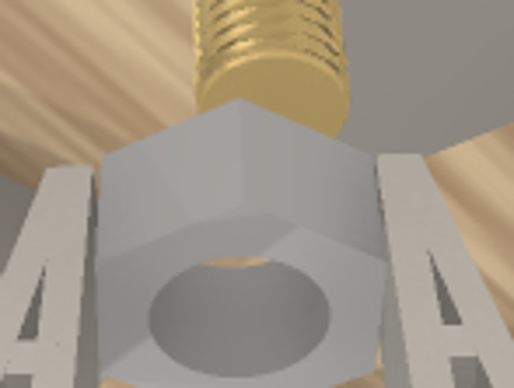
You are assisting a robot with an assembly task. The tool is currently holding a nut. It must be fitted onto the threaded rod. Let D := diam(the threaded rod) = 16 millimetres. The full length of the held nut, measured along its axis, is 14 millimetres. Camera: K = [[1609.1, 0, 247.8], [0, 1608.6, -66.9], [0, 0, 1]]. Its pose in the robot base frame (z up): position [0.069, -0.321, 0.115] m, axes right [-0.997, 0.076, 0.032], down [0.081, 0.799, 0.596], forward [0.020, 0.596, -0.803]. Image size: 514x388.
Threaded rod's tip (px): (273, 111)
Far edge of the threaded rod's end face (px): (275, 162)
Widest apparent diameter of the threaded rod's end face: 143 px
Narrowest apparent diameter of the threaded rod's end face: 105 px
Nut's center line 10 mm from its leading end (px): (238, 288)
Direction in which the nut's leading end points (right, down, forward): [-0.03, -0.59, 0.81]
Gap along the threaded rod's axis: 9.9 mm
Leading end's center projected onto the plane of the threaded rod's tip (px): (233, 138)
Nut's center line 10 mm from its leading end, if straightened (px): (238, 289)
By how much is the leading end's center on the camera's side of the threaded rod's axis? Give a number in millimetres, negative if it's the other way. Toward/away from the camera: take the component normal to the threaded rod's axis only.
-3.4
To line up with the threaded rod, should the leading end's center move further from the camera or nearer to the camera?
Nearer
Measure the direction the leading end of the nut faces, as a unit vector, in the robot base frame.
[0.00, 0.01, -1.00]
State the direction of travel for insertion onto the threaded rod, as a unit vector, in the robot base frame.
[0.00, 0.00, -1.00]
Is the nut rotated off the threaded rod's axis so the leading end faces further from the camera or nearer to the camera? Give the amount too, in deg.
0°
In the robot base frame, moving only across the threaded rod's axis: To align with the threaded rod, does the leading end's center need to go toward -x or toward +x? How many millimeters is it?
4.3 mm -x
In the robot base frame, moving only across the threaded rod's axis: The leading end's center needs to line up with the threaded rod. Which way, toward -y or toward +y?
-y
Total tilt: 0°
